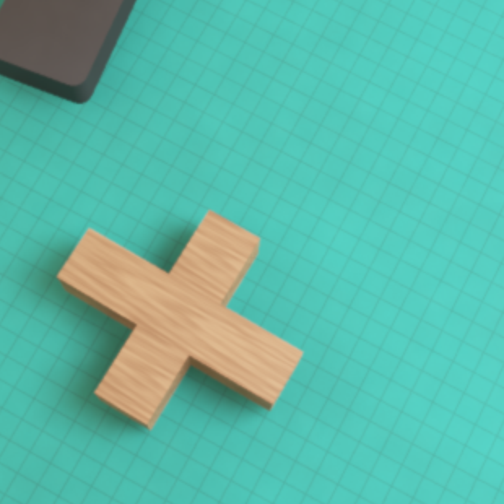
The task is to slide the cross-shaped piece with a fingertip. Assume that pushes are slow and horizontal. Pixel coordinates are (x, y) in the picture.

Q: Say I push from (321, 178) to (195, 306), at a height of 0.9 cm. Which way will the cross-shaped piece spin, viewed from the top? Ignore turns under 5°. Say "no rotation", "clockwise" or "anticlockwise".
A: no rotation
